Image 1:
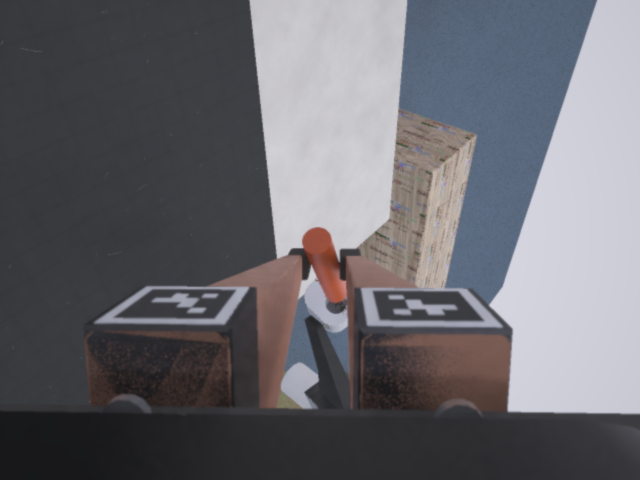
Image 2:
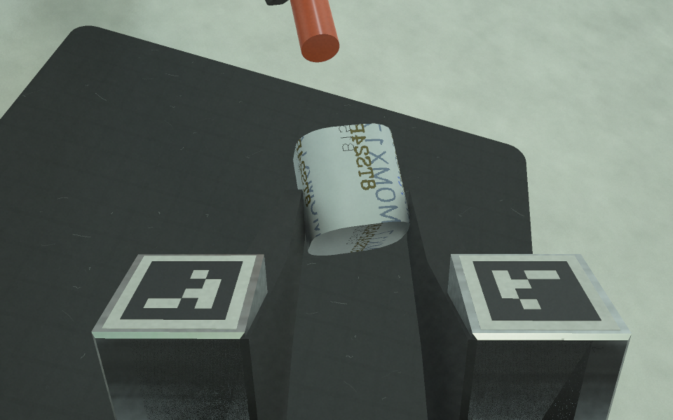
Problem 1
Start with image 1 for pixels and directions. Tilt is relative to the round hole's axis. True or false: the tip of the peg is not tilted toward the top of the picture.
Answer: True
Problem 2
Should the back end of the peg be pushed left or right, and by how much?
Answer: Right, 7.3°
